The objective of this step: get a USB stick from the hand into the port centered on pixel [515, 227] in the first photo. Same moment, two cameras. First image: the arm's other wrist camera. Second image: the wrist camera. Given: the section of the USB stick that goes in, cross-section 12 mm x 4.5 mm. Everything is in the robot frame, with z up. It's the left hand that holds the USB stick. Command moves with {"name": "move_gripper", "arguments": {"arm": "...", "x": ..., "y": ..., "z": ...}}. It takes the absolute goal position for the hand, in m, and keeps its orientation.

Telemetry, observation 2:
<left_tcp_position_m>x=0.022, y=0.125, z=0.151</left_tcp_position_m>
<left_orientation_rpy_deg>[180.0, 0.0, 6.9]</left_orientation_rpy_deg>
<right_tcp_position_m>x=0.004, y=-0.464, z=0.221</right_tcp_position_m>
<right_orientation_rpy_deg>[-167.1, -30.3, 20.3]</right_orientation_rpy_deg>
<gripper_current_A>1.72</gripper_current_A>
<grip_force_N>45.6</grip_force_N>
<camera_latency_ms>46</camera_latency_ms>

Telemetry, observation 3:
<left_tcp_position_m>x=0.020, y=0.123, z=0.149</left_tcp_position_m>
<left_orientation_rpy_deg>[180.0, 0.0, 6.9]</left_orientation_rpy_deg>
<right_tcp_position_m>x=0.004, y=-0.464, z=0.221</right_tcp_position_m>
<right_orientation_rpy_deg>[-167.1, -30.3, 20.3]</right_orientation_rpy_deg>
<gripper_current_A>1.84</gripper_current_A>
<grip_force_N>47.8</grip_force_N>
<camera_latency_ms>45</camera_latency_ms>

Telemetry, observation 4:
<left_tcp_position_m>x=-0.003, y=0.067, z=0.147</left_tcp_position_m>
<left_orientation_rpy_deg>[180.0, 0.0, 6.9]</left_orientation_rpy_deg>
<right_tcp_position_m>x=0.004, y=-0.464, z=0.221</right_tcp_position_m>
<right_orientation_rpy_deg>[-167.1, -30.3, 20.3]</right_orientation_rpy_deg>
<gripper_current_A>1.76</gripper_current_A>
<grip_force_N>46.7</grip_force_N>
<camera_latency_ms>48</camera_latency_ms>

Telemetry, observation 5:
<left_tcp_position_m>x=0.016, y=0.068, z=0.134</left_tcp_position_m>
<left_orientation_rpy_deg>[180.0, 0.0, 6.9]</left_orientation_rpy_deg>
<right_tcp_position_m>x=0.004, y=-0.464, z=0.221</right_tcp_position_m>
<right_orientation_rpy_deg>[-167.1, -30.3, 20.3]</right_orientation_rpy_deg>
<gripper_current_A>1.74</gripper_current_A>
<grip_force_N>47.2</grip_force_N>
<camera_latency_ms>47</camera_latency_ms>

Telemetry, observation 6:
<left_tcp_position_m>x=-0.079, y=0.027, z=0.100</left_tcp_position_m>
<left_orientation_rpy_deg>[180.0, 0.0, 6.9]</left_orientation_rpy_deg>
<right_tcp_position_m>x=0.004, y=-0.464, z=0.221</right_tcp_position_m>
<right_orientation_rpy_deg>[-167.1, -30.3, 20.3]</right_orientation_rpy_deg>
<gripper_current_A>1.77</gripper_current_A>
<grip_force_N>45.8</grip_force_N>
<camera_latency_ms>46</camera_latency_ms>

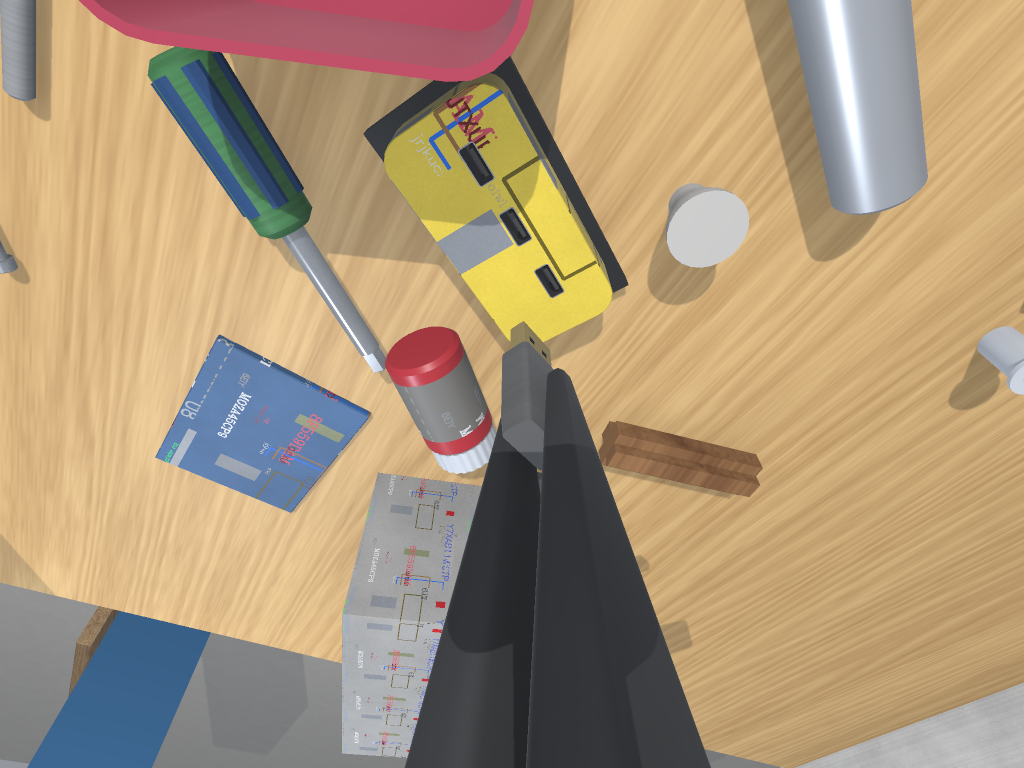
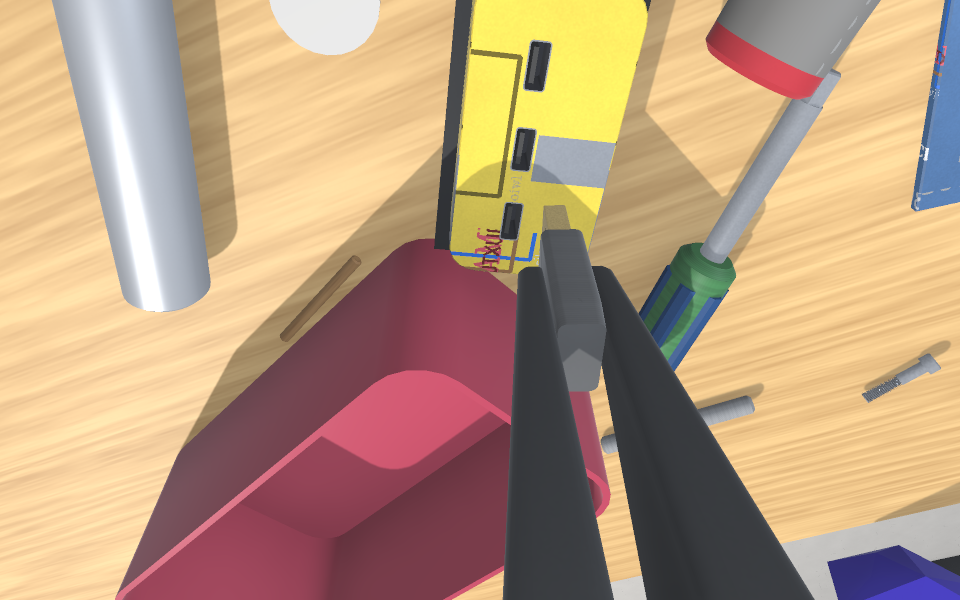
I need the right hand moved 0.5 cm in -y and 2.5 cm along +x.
{"name": "move_gripper", "arguments": {"arm": "right", "x": 0.029, "y": -0.469, "z": 0.221}}
